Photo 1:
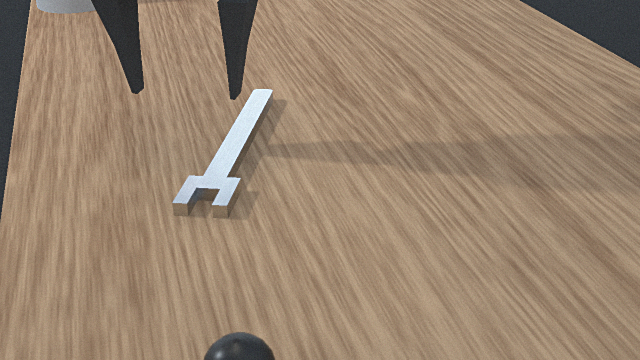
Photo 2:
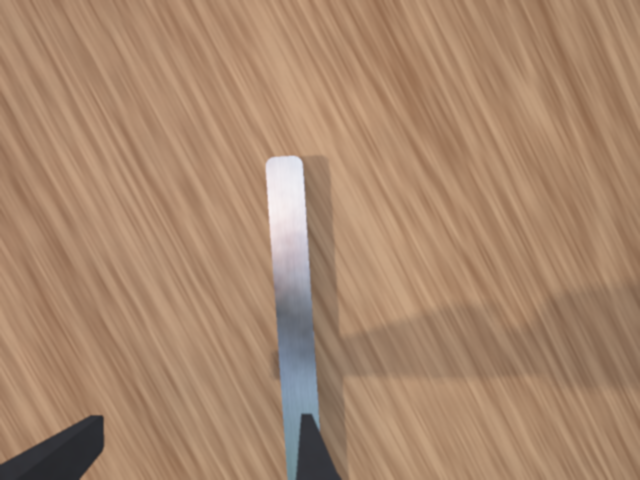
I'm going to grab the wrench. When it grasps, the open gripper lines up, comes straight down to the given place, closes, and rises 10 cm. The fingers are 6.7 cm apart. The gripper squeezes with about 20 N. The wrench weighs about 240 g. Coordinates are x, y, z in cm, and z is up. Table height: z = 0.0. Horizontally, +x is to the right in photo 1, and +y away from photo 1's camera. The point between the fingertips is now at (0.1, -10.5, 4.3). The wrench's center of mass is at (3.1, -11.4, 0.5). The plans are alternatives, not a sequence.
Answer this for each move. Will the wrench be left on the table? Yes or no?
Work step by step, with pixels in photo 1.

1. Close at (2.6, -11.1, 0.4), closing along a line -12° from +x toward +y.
Open fingertips: (181, 145) and (272, 152)
Their height above the table: 0.4 cm
Way in: clear.
The fingers overlap it by 0.5 cm from their tips.
Width at the pads: 1.5 cm
Once gripped, the pads press on it head-on.
Weight: about 240 g
Center of mass: (233, 149), 0.2 cm horizontally from the middle of where it's gripped
The pads can hold that.
Answer: No

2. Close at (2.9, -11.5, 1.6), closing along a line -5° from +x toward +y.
Open fingertips: (182, 135) and (278, 136)
Their height above the table: 1.6 cm
Way in: clear.
Between the pads: nothing. They close 0.7 cm short of it.
Answer: Yes

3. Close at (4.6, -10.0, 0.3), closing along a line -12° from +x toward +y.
Open fingertips: (212, 139) and (302, 145)
Their height above the table: 0.3 cm
Way in: clear.
The fingers overlap it by 0.6 cm from their tips.
Width at the pads: 1.6 cm
Once gripped, the pads press on it head-on.
Weight: about 240 g
Center of mass: (233, 149), 1.7 cm horizontally from the middle of where it's gripped
The pads can hold that.
Answer: No

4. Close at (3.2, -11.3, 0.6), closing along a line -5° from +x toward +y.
Open fingertips: (187, 146) and (282, 147)
Their height above the table: 0.6 cm
Way in: clear.
The fingers overlap it by 0.3 cm from their tips.
Width at the pads: 1.5 cm
Once gripped, the pads press on it head-on.
Weight: about 240 g
Center of mass: (233, 149), 0.1 cm horizontally from the middle of where it's gripped
The pads can hold that.
Answer: No

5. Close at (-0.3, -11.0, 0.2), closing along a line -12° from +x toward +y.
Open fingertips: (142, 148) and (232, 155)
Their height above the table: 0.2 cm
Way in: a finger hits the wrench at (233, 143).
Answer: Yes

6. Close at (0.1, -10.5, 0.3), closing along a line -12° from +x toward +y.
Open fingertips: (147, 143) and (237, 149)
Their height above the table: 0.3 cm
Way in: a finger hits the wrench at (239, 140).
Answer: Yes
